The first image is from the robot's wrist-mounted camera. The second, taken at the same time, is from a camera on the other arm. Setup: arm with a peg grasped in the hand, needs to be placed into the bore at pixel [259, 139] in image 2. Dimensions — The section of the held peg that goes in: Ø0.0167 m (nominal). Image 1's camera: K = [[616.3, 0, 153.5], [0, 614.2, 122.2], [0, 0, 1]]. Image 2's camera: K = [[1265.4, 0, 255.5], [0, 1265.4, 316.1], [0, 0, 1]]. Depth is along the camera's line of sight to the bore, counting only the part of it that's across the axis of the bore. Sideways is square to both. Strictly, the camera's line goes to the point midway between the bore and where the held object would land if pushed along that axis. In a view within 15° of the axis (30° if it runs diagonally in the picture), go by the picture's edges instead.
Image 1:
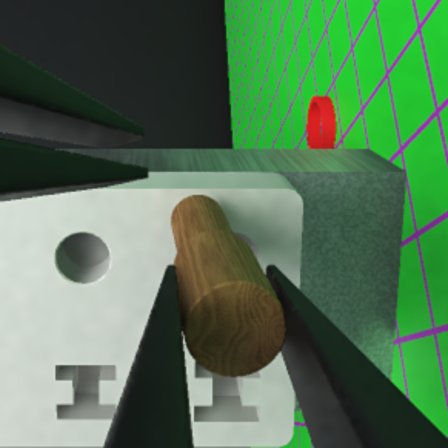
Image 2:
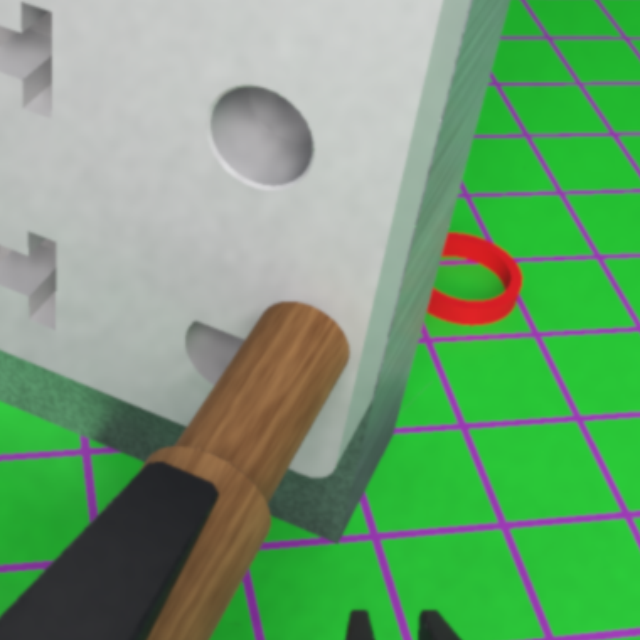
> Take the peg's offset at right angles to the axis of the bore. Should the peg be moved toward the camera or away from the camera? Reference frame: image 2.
toward the camera
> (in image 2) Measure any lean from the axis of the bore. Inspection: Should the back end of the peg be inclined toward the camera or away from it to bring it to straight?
The back end should be inclined 2.4° toward the camera.
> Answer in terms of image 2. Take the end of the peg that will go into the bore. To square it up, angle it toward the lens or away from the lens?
Away from the lens
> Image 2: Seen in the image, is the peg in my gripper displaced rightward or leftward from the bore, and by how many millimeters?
Rightward, 24.7 mm
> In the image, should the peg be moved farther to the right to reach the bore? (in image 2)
No
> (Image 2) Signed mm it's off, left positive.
-24.7 mm
